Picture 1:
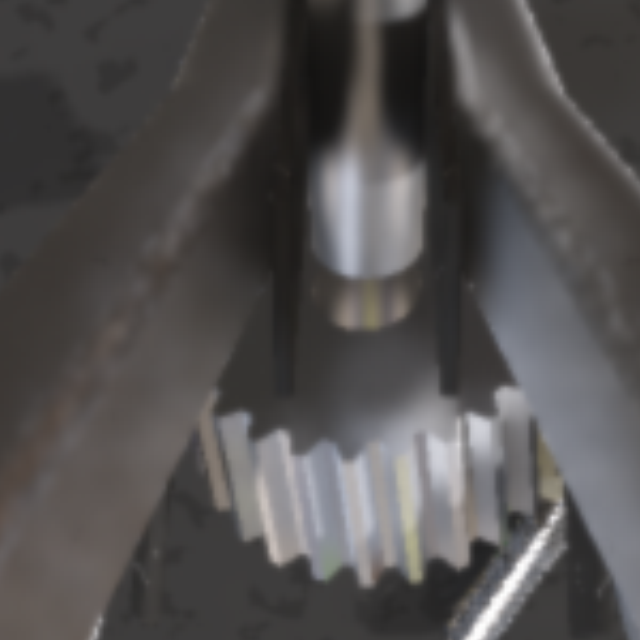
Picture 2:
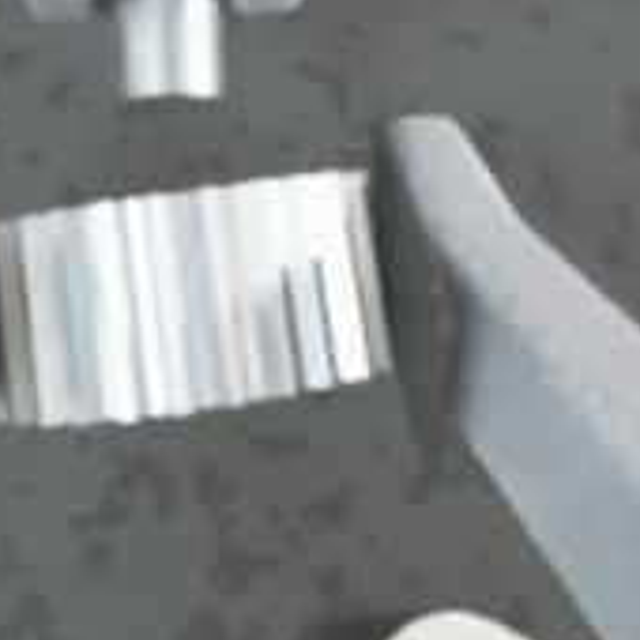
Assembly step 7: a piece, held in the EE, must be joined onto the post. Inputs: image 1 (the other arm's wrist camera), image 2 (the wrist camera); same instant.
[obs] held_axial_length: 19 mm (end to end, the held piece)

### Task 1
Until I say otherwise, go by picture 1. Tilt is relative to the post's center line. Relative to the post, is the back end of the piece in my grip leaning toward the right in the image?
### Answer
Yes
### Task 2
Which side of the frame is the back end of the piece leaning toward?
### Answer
Right
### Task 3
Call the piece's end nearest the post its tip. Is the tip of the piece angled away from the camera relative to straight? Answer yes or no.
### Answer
no
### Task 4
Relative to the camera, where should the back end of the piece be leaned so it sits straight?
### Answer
Toward the camera
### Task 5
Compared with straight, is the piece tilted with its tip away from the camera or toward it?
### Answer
It's tilted with its tip toward the camera.
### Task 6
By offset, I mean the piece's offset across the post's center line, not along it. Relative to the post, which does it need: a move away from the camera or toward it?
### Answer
toward
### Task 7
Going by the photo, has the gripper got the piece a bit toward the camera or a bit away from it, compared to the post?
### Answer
A bit away from the camera, 4.5 mm.
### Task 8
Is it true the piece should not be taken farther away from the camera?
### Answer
Yes
